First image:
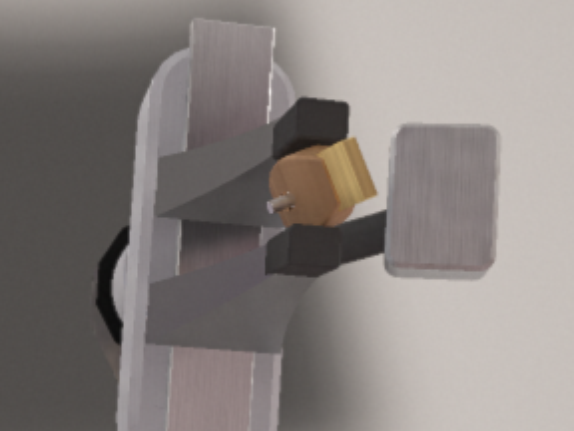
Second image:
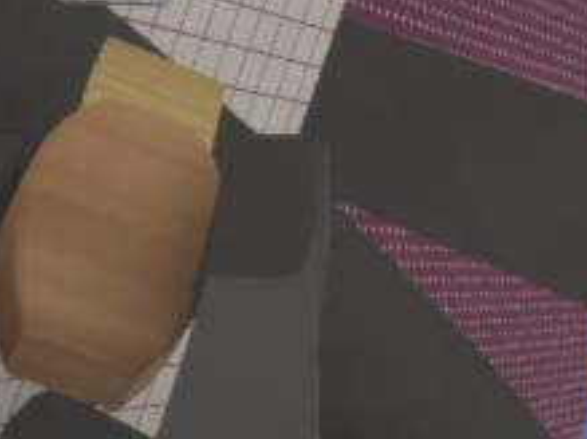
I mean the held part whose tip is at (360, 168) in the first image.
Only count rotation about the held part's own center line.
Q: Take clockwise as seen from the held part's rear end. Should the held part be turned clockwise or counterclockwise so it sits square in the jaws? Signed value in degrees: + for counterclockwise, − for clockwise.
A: 27.2
